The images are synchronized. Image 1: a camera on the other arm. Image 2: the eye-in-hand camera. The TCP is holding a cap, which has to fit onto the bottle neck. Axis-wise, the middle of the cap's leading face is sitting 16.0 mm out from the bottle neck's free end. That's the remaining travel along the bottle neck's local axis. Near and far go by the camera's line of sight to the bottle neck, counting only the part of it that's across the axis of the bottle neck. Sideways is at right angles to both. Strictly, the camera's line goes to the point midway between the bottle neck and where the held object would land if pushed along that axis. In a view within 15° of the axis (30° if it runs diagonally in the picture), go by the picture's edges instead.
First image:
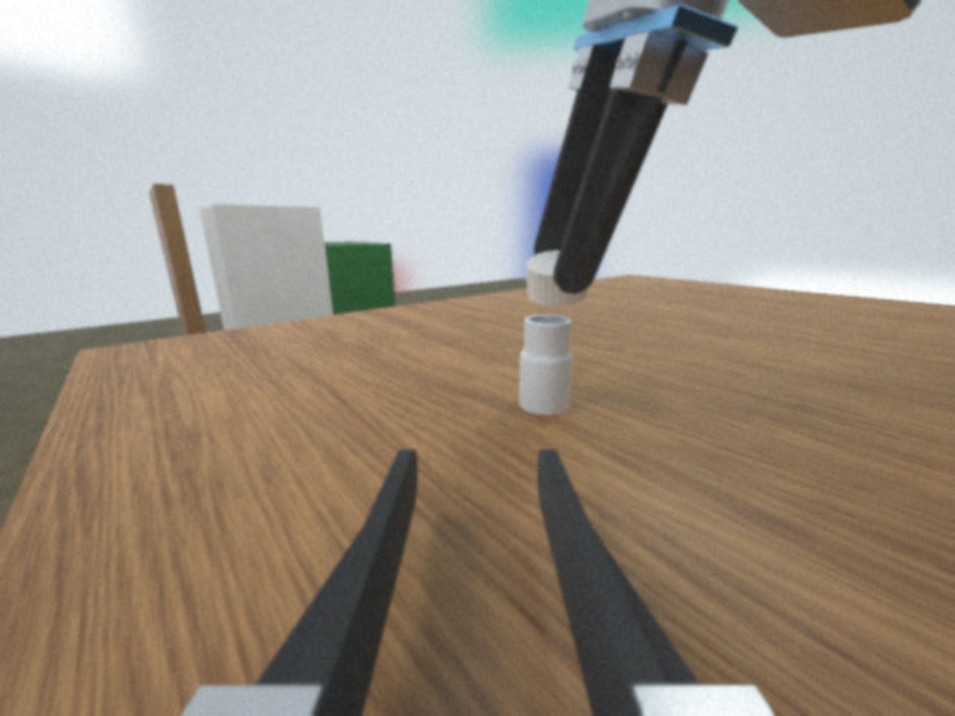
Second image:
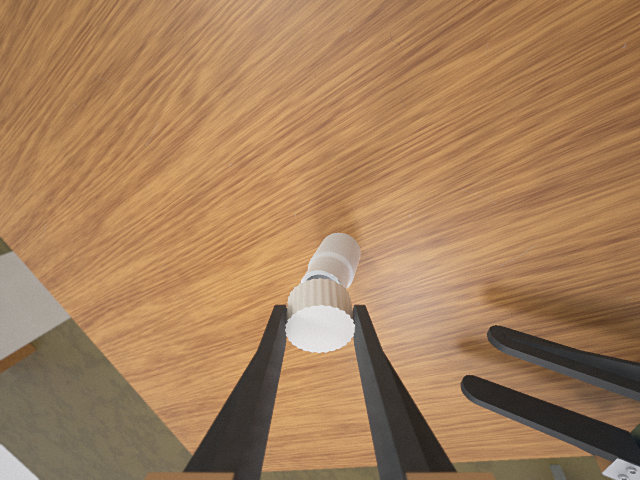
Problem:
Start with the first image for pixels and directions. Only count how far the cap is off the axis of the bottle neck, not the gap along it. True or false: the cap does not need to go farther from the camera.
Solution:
False

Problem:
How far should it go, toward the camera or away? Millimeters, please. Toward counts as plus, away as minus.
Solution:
-1.8 mm

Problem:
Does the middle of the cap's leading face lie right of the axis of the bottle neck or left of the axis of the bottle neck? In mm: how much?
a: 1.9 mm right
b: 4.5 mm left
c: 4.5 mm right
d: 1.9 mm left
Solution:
c

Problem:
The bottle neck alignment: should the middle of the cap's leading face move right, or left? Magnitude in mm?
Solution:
Left, 4.5 mm

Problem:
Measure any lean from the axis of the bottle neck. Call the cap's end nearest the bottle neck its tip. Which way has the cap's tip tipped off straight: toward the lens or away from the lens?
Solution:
Away from the lens, by 18.5°.

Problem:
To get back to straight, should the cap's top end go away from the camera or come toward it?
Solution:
Away

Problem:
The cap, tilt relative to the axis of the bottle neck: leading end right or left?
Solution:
Right

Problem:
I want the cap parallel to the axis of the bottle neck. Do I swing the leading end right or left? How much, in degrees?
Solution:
Left, 2.7°

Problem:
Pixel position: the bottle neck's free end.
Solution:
[548, 319]

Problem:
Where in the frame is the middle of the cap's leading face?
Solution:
[557, 292]

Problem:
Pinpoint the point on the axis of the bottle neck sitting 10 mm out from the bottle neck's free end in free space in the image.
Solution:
[548, 302]

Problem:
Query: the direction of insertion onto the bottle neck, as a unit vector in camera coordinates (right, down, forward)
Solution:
[0.01, 0.95, 0.31]

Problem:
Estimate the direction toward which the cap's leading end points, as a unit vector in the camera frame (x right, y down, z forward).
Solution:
[0.11, 0.81, 0.58]

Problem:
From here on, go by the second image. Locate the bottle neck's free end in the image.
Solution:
[321, 291]

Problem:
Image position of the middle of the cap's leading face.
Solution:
[319, 302]

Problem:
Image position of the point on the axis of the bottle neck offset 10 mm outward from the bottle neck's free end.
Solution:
[316, 300]

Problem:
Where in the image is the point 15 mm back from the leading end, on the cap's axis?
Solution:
[320, 324]

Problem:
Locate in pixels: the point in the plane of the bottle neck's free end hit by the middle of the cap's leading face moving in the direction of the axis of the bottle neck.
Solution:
[326, 286]

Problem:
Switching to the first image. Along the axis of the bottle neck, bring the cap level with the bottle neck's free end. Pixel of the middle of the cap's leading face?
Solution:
[555, 320]
